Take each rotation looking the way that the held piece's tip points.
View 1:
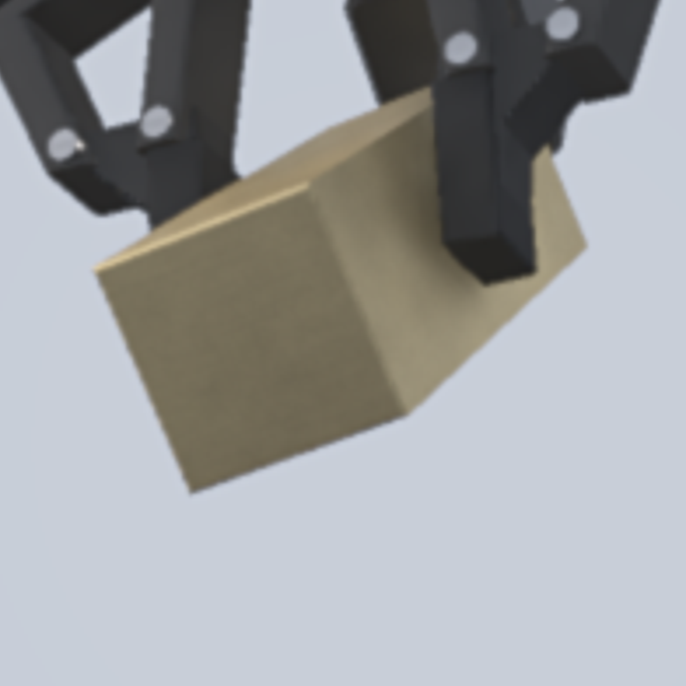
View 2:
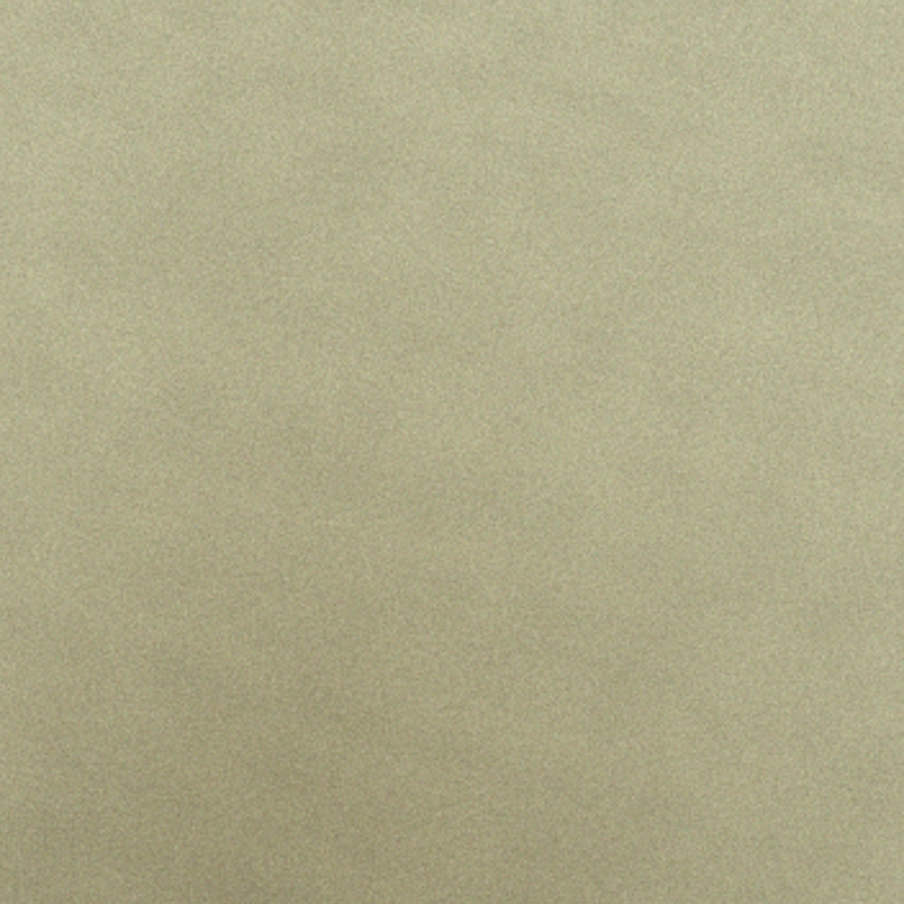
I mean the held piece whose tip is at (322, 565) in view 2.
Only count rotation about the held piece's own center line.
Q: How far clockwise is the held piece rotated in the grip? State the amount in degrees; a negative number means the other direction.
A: 8
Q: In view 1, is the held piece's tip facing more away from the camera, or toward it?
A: Toward
